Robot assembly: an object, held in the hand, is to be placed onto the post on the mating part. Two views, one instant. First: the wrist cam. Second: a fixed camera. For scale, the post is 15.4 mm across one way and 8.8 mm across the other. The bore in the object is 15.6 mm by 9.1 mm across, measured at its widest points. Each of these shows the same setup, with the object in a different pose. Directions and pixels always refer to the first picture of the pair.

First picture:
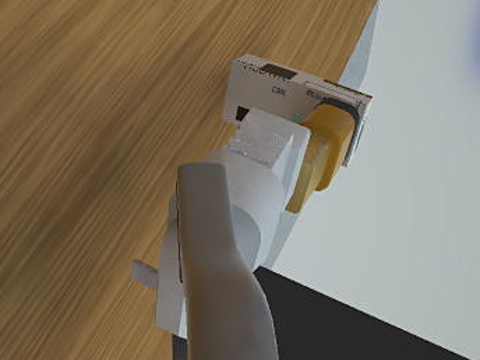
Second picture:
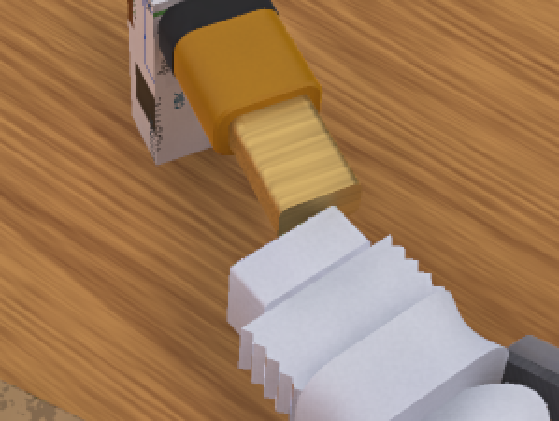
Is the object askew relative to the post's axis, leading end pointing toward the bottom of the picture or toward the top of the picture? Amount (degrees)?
up, 14°

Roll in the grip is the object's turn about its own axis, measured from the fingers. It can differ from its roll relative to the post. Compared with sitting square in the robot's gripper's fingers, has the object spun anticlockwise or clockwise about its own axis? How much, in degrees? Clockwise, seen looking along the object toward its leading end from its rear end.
clockwise, 2°

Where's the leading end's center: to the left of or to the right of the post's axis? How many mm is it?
left, 4.9 mm

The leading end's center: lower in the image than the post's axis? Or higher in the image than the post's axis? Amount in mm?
higher, 9.3 mm

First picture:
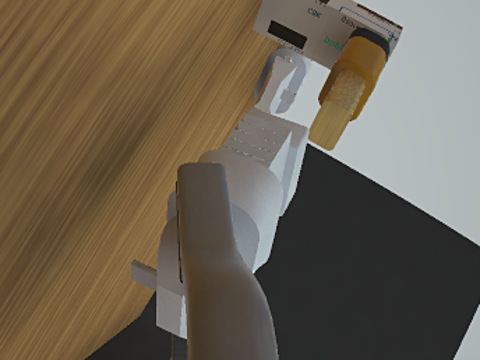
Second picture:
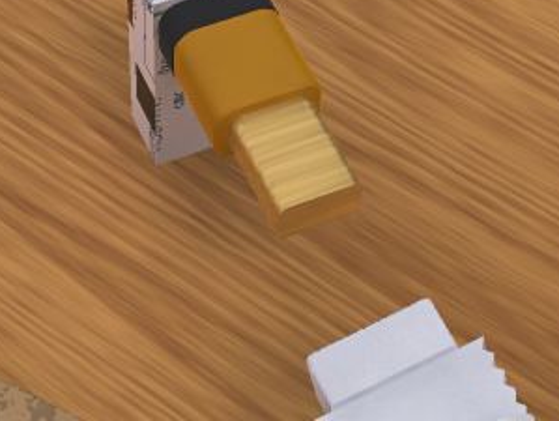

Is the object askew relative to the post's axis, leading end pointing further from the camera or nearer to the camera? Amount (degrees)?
0°

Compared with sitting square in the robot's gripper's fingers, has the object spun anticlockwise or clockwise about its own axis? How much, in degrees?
0°

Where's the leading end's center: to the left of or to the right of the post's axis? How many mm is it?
left, 9.2 mm

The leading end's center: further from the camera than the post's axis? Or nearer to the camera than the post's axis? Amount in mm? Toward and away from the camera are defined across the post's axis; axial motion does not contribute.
nearer, 0.1 mm
